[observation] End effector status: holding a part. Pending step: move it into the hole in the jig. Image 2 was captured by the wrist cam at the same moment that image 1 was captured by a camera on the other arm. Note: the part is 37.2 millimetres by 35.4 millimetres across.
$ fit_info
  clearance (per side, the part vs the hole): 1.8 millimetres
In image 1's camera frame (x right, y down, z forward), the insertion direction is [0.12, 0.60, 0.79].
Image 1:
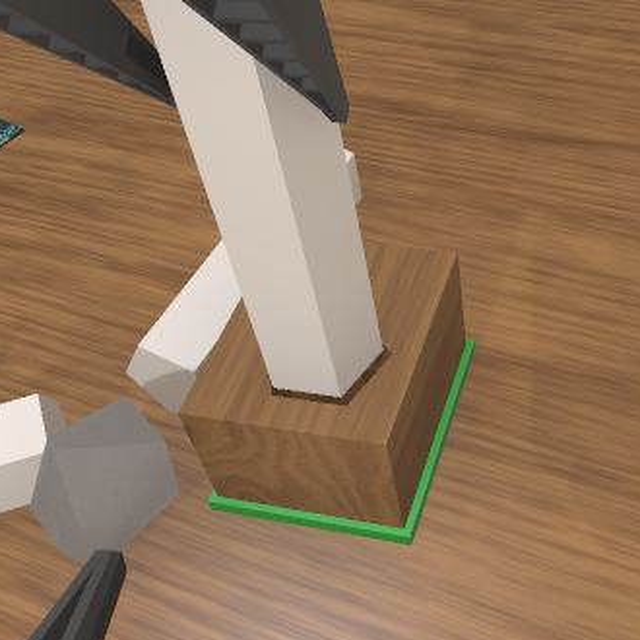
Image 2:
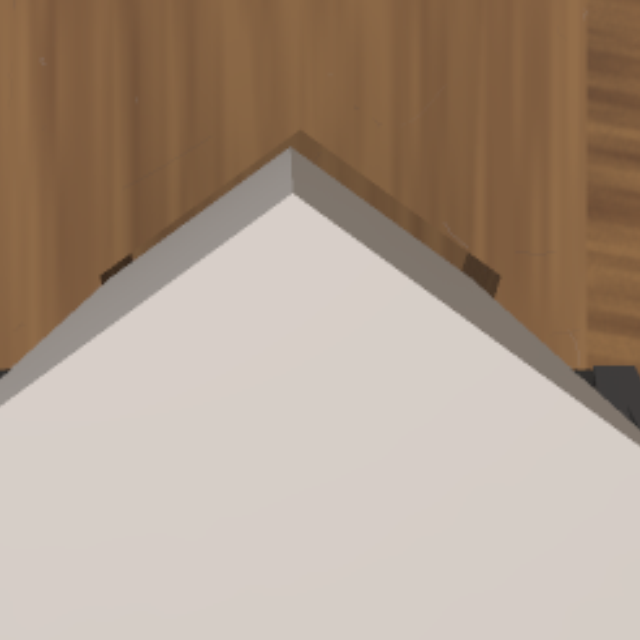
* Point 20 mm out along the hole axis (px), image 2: [301, 362]
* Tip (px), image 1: [323, 356]
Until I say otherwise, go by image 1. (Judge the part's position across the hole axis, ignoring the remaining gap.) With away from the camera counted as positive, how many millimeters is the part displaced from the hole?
0.9 mm
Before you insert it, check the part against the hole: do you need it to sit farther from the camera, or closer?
Closer
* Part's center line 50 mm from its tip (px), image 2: [290, 400]
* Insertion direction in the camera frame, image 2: [0.00, -0.02, 1.00]
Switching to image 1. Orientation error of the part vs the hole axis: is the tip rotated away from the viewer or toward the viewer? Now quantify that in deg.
Away, 0.1°
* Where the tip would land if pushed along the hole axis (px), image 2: [290, 336]
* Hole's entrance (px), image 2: [300, 341]
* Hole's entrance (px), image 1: [326, 360]
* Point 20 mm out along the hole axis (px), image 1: [314, 315]
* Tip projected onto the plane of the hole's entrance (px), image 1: [323, 358]
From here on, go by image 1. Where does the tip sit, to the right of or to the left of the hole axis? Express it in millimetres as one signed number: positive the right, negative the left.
-0.6
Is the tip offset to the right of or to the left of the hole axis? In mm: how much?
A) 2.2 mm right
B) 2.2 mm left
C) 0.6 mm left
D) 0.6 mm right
C
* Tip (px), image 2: [290, 338]
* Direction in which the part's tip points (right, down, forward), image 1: [0.11, 0.60, 0.79]
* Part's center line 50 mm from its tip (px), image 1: [290, 232]
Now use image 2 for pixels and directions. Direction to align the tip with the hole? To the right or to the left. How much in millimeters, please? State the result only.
Right, 1.0 mm
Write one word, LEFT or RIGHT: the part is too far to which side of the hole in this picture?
LEFT
